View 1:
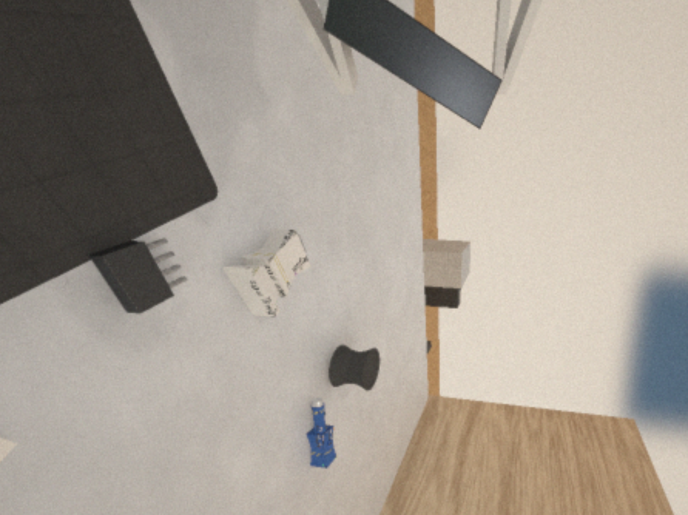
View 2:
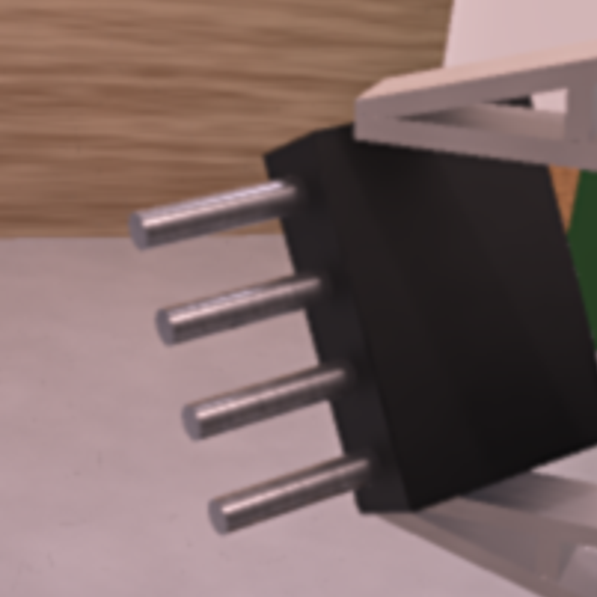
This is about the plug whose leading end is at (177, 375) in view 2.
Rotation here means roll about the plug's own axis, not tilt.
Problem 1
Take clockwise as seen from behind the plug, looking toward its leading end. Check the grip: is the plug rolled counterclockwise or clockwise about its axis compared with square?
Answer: clockwise
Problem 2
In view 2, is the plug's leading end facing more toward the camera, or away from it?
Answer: toward
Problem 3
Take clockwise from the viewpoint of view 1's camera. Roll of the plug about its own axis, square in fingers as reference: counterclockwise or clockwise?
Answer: clockwise
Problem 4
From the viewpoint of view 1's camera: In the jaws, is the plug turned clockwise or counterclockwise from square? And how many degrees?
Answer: clockwise, 27.2°
